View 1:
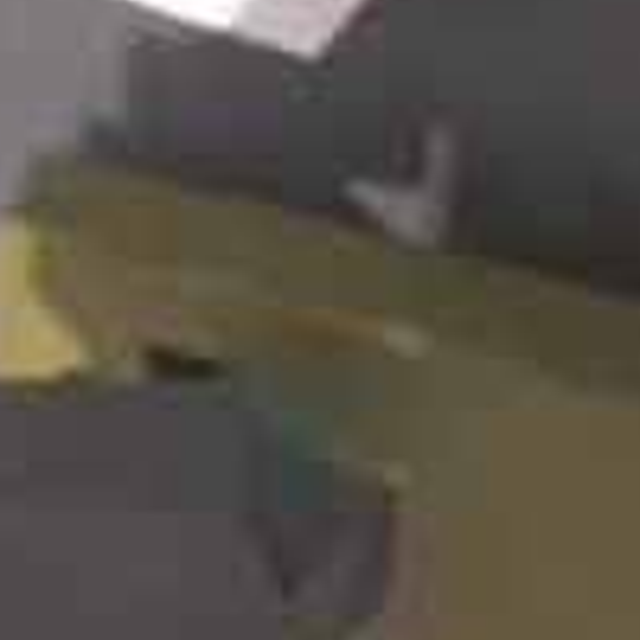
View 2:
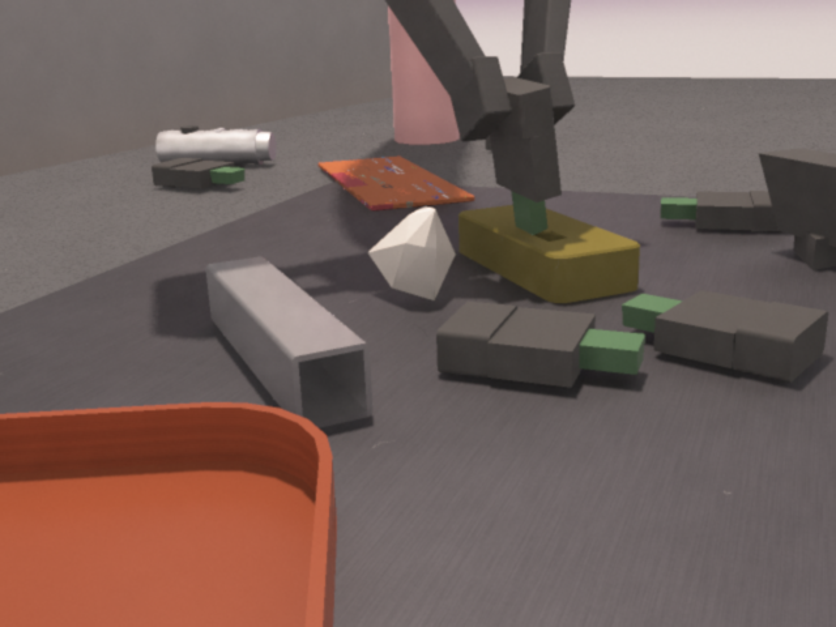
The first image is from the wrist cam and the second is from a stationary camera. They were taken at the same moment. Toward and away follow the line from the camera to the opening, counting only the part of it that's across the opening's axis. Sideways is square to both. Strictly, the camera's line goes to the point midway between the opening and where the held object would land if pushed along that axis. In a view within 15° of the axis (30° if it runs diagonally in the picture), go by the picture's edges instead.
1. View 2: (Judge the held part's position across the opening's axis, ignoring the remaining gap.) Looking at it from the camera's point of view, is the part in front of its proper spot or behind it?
behind
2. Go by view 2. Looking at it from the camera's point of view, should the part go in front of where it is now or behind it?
front
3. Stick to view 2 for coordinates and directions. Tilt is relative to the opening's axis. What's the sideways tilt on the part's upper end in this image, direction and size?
Left, 7°
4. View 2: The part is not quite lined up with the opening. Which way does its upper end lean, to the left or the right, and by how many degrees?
To the left, 7°
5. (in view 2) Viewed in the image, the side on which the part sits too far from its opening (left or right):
Left
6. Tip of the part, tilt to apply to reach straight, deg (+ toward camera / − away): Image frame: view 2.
7°
